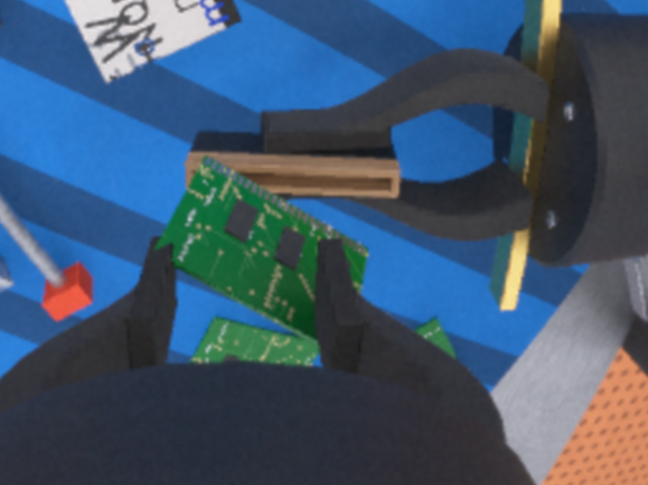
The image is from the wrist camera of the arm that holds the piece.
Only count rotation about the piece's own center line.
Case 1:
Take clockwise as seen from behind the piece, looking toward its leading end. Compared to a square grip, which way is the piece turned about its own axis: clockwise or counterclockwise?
Clockwise

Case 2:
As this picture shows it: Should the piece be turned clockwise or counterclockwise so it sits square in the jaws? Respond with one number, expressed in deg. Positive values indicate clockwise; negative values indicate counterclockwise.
-27
